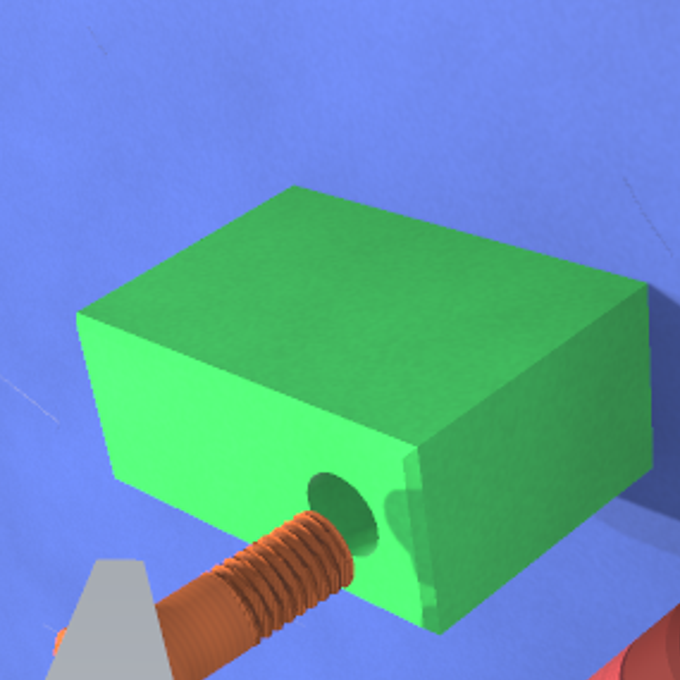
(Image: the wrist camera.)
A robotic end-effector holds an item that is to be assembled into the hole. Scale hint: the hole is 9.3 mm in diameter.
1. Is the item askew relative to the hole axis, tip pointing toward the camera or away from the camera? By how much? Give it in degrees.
Toward, 7 degrees
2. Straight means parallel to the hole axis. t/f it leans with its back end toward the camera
false
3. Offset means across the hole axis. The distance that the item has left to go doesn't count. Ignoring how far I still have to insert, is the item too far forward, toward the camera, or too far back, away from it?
It's too far forward.
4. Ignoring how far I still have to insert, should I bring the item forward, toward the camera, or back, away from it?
I should bring it back.
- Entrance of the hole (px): (342,515)
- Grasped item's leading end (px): (328,546)
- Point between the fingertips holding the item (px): (122,640)
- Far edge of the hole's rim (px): (321,530)
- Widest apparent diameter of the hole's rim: 98 px
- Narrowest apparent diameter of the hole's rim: 53 px
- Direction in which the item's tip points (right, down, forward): [0.80, -0.50, 0.33]
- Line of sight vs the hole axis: 57 degrees
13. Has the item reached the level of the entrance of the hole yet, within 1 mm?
No
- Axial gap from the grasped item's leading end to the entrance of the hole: 0.0080 m
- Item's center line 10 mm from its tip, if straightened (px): (248,604)
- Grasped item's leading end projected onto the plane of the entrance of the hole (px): (389,502)
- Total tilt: 7 degrees
